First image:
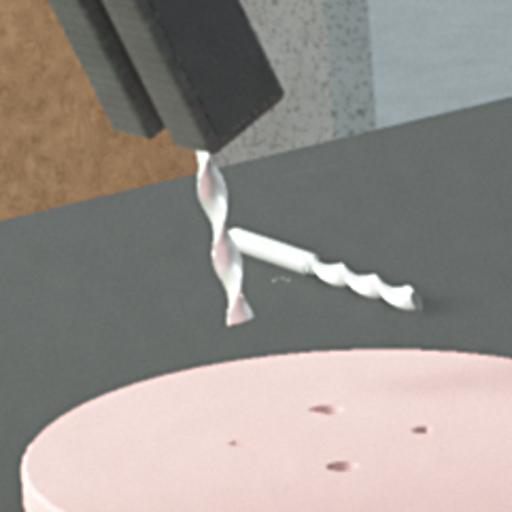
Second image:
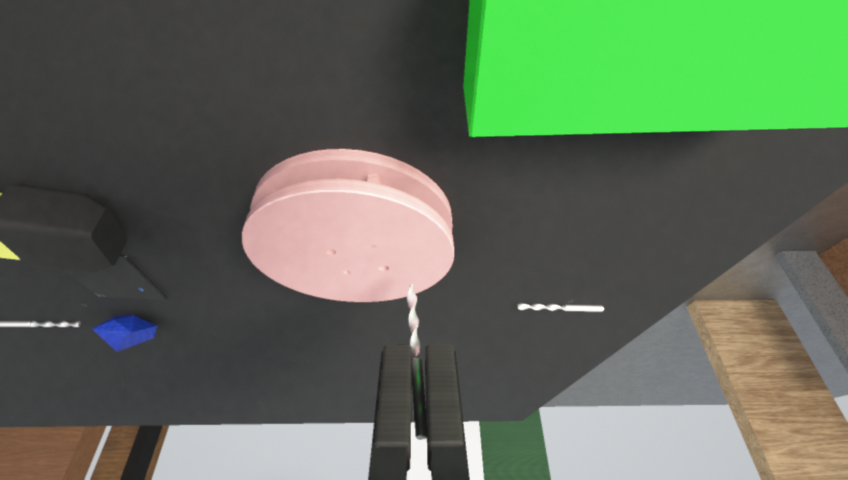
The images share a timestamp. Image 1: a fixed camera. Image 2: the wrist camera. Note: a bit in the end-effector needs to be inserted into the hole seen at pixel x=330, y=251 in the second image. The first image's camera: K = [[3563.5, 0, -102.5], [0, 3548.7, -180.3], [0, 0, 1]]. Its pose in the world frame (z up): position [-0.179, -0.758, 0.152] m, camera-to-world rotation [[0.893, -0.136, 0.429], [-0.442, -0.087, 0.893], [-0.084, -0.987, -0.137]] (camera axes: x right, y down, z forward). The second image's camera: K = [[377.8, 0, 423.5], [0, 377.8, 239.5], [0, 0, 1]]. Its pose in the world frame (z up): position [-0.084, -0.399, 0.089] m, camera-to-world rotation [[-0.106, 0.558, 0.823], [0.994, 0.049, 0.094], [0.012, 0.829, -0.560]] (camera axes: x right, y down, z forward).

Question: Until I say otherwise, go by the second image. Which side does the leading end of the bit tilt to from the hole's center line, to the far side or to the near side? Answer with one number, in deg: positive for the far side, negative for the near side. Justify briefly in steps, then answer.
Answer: Leading end at (411, 286)
30 mm back along its center line: (416, 368)
If it were straight, that would be at (410, 372)
The difference has a component of 3.7 px to the near side
At about 0.97 px/mm, that's 3.7 / 0.97 = 3.8 mm
Its tail end leans asin(3.8 / 30) = 7° that way, so its leading end points to the far side
So: 7

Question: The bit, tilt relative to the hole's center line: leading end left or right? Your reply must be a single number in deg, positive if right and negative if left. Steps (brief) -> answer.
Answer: Leading end at (411, 286)
30 mm back along its center line: (416, 368)
If it were straight, that would be at (410, 372)
The difference has a component of 4.7 px right
At about 3.19 px/mm, that's 4.7 / 3.19 = 1.5 mm
Its tail end leans asin(1.5 / 30) = 3° that way, so its leading end points left
So: -3

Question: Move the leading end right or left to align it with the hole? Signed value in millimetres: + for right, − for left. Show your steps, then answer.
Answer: Leading end at (411, 286), hole at (330, 251)
Gap along the axis ≈ 10.1 mm
Pushed straight in, it lands at (411, 262)
Its miss has a component of 81.2 px right
Scale that way ≈ 2.76 px/mm
Offset = 81.2 / 2.76 = 29.4 mm
So: -29.4

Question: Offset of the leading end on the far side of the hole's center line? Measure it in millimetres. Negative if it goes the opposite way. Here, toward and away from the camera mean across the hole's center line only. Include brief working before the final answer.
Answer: The second image: leading end at (411, 286), hole at (330, 251)
The first image: leading end at (240, 320), hole at (342, 466)
Let g be the gap along the axis, d the offset away from the second image's camera, and s the offset to the right in the second image
s ≈ 29.4 mm
In the second image it looks 8.6 mm out along the axis: 0.85 g + 0.52 d - 0.06 s = 8.6
In the first image it looks -11.2 mm across the axis (right is positive): 0.87 d - 0.49 s = -11.2
Solving: g = 9.9 mm, d = 3.7 mm
So: 3.7
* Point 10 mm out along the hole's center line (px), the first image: (336, 383)
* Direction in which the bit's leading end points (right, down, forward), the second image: [-0.08, -0.75, 0.65]
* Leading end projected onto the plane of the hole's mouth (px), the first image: (246, 398)

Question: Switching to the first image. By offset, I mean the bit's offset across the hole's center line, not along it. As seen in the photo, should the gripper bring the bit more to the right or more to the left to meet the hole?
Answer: It should bring it more to the right.

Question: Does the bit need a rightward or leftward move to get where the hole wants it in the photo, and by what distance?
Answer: Rightward, 10.8 mm
